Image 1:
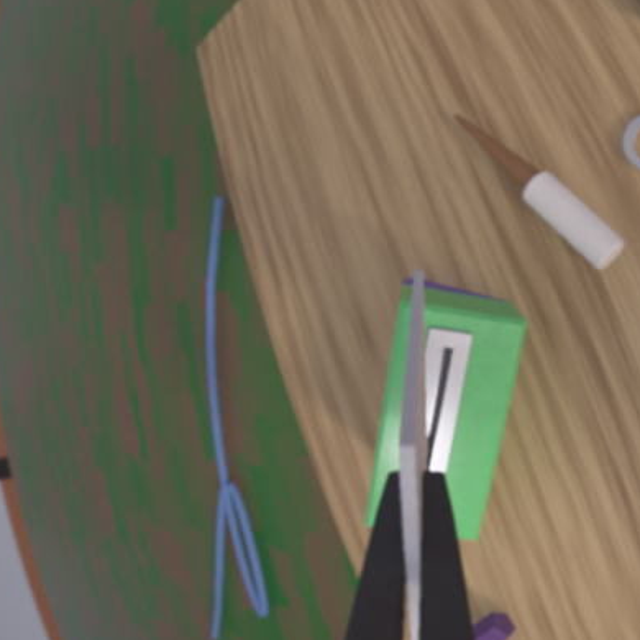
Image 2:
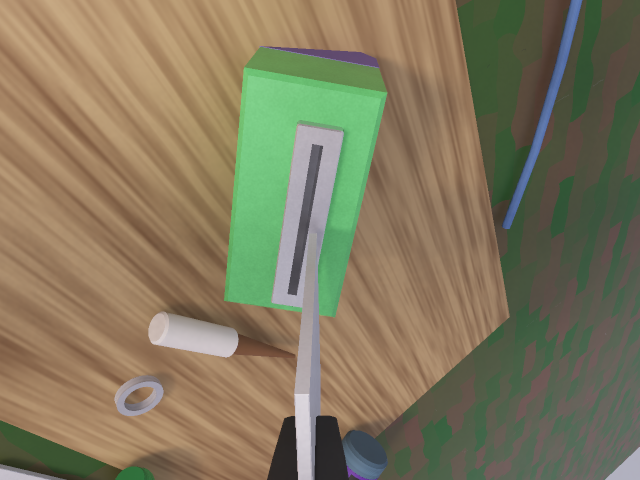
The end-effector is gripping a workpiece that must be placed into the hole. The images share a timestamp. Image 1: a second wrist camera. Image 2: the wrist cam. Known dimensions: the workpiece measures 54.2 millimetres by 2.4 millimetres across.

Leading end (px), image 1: [421, 357]
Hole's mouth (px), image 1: [433, 428]
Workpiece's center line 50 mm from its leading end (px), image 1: [417, 461]
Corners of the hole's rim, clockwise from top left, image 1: [443, 346], [453, 348], [424, 501], [414, 500]
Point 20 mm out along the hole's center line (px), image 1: [434, 454]
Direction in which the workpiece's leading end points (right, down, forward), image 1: [0.01, -0.32, 0.95]
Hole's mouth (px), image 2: [303, 226]
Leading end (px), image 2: [315, 311]
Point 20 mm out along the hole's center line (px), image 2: [299, 260]
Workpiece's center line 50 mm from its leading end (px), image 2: [311, 409]
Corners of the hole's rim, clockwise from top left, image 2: [312, 143], [323, 145], [296, 295], [287, 294]
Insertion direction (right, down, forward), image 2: [0.03, -0.50, 0.86]
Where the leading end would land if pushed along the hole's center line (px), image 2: [316, 293]
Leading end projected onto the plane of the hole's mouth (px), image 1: [421, 349]
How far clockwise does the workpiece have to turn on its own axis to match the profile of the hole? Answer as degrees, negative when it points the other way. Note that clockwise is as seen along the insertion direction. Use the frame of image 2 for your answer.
11
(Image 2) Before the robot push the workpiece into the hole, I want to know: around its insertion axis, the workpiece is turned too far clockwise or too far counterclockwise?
Too far counterclockwise
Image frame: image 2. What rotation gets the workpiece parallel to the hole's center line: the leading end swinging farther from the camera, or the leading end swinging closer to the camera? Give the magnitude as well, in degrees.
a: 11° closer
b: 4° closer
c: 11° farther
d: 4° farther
a
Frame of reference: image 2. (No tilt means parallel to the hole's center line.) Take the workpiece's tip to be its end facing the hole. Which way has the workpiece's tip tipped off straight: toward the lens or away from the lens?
Away from the lens, by 11°.
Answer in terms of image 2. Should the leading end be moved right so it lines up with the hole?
No
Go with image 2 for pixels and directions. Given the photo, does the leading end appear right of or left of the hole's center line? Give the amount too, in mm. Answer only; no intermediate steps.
Right, 6.1 mm
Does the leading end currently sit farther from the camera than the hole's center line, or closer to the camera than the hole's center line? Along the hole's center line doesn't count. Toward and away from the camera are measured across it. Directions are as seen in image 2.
Farther
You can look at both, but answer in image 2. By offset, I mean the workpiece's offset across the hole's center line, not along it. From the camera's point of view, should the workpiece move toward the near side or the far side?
Toward the near side.
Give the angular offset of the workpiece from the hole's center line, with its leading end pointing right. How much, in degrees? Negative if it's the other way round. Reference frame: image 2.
0
